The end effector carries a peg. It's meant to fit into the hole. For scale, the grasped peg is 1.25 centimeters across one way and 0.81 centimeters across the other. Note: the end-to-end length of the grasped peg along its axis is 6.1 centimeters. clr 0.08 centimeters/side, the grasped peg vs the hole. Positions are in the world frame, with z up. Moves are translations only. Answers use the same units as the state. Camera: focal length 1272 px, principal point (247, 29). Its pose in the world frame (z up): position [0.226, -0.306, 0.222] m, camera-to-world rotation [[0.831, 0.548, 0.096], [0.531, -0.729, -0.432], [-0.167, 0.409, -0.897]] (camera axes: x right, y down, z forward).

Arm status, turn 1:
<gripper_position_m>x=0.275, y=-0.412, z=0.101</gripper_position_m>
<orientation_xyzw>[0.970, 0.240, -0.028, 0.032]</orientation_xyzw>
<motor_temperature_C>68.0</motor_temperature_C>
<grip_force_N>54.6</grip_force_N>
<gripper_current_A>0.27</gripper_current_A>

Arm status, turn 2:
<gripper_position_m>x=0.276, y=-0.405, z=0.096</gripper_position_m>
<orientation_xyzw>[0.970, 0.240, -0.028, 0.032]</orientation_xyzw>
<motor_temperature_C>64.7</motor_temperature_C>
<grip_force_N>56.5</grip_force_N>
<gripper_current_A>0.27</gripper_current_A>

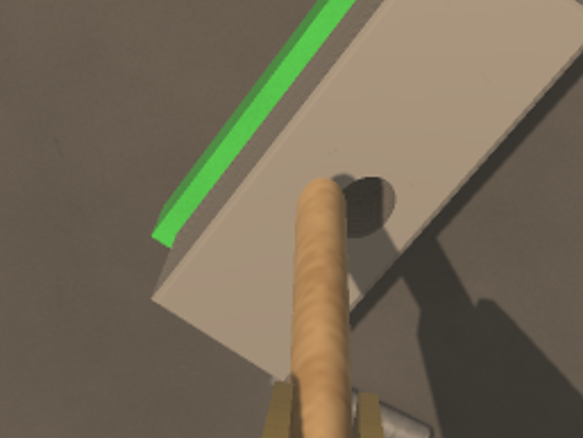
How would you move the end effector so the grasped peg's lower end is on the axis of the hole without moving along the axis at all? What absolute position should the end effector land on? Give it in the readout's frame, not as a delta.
x=0.285, y=-0.408, z=0.096
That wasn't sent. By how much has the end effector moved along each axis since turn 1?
x=0.001, y=0.007, z=-0.005
